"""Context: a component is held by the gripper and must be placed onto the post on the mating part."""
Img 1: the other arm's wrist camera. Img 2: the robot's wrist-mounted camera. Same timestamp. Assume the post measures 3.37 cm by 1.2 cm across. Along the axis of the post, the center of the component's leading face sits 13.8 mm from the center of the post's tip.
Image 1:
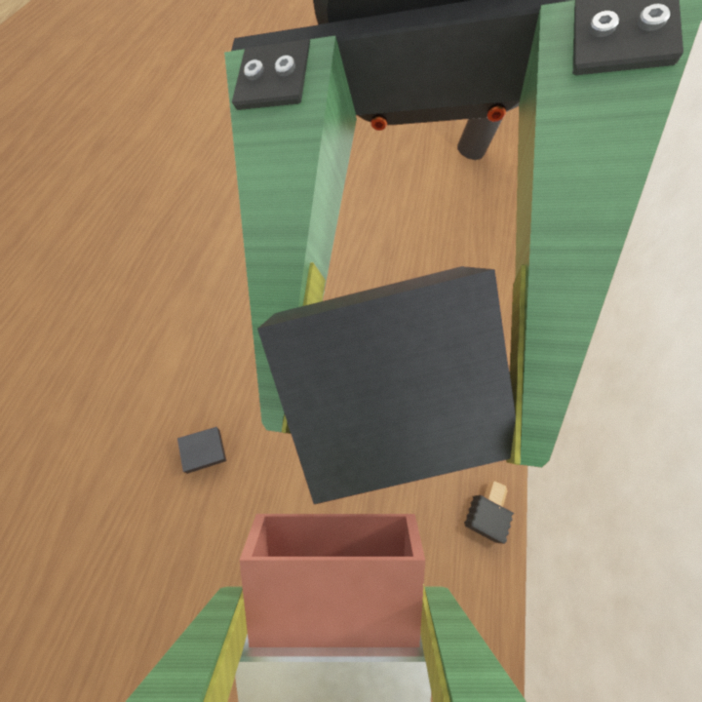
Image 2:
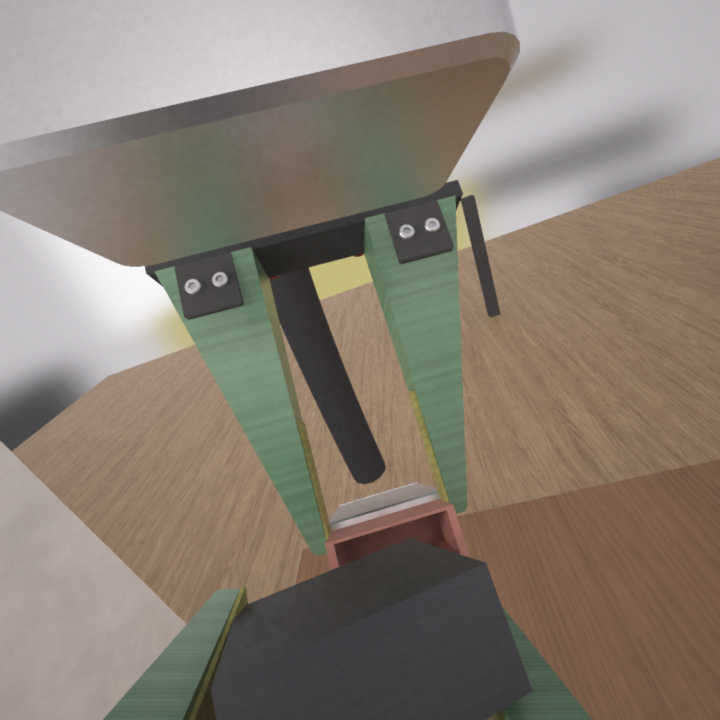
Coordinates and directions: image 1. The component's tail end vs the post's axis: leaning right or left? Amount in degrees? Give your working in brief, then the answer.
Leading end at [408, 457]
30 mm back along its center line: [375, 313]
If it were straight, that would be at [415, 309]
The difference has a component of 40.1 px left
At about 5.61 px/mm, that's 40.1 / 5.61 = 7.1 mm
Its tail end leans asin(7.1 / 30) = 14° that way, so its leading end points right
So: Left, 14°
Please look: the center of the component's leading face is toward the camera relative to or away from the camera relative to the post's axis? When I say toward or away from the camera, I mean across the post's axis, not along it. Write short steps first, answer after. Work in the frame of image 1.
Leading end at [408, 457], post at [334, 535]
Gap along the axis ≈ 13.8 mm
Pushed straight on, it lands at [405, 515]
Its miss has a component of 22.9 px away from the camera
Scale that way ≈ 3.53 px/mm
Offset = 22.9 / 3.53 = 6.5 mm
So: Away
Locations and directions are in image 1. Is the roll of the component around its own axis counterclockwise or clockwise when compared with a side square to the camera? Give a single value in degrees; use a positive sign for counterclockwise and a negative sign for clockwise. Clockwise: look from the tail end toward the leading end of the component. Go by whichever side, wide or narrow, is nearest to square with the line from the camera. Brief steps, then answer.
Across its leading end, its midline runs from [316, 479] to [501, 435]
Square to the camera, that would run from [317, 476] to [503, 438]
So it's rolled about 3° counterclockwise
So: +3
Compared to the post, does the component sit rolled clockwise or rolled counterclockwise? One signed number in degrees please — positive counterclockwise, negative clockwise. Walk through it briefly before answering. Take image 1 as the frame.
Across its leading end, its midline runs from [316, 479] to [501, 435]
Matched to the post, that would run from [317, 477] to [503, 437]
So it's rolled about 2° counterclockwise
So: +2
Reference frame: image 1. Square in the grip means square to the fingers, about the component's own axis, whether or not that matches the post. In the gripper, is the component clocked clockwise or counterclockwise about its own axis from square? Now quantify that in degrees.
Counterclockwise, 17°
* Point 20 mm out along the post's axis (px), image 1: [332, 444]
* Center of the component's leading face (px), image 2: [340, 612]
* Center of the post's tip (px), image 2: [396, 549]
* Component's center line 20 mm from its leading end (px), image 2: [360, 648]
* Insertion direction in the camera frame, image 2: [0.02, 0.27, 0.96]
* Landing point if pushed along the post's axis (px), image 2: [344, 592]
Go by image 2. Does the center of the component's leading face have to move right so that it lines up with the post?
Yes
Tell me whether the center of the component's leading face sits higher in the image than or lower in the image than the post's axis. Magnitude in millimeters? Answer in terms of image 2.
Lower, 9.5 mm
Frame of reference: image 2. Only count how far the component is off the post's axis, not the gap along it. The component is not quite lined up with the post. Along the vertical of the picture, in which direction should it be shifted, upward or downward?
Upward
